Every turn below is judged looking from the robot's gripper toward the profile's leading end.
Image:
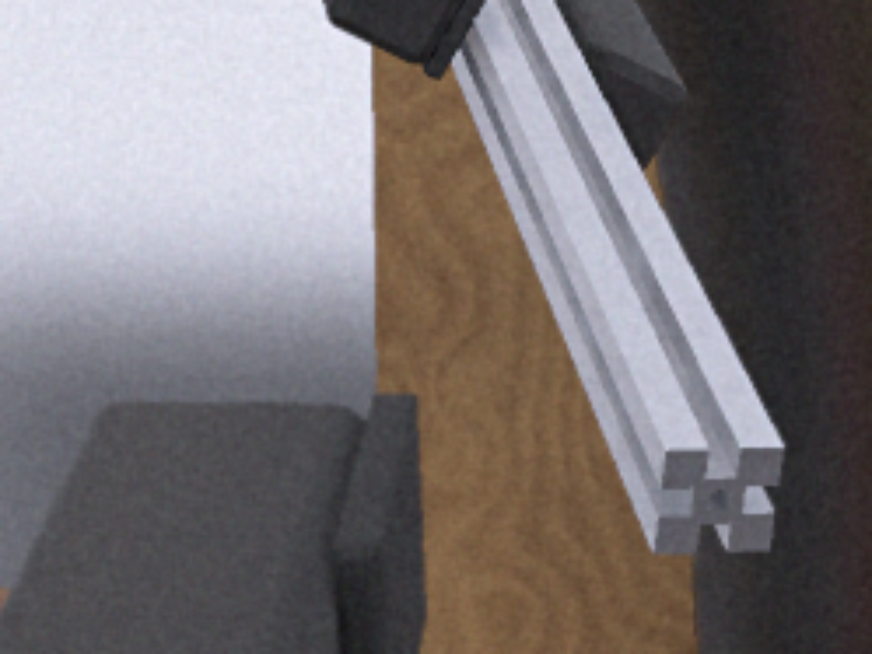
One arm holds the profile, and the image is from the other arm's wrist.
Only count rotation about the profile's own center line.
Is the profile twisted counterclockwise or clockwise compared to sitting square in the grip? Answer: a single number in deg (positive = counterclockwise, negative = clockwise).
-26

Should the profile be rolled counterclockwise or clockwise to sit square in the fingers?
Counterclockwise

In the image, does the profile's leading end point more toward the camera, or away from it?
Toward
